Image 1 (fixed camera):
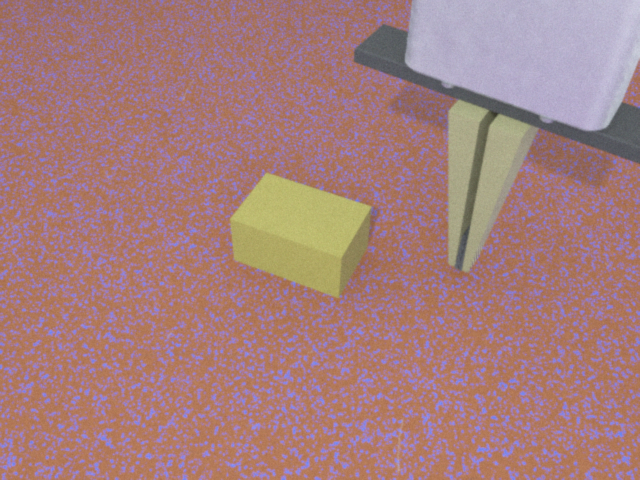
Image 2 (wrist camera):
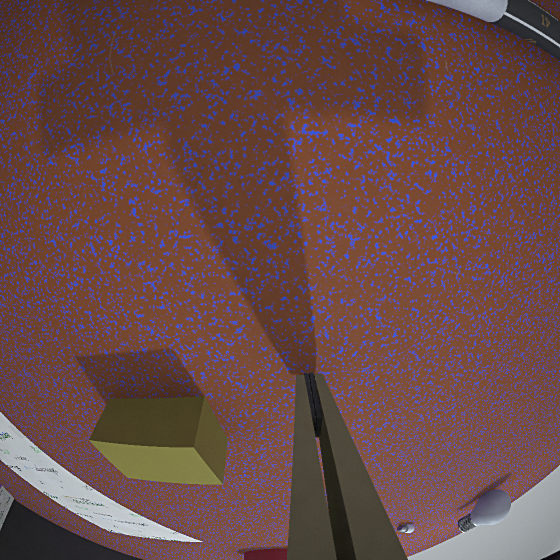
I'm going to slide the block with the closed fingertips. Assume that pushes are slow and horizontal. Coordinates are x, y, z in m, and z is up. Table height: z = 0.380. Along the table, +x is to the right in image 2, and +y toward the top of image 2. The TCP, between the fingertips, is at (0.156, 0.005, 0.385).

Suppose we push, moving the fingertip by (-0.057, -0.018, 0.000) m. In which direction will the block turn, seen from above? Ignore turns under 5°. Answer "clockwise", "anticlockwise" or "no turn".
anticlockwise

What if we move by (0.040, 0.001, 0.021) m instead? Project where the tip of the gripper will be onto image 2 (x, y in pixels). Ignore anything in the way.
(433, 413)

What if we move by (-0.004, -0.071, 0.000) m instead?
(291, 471)

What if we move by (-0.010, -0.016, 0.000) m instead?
(280, 411)
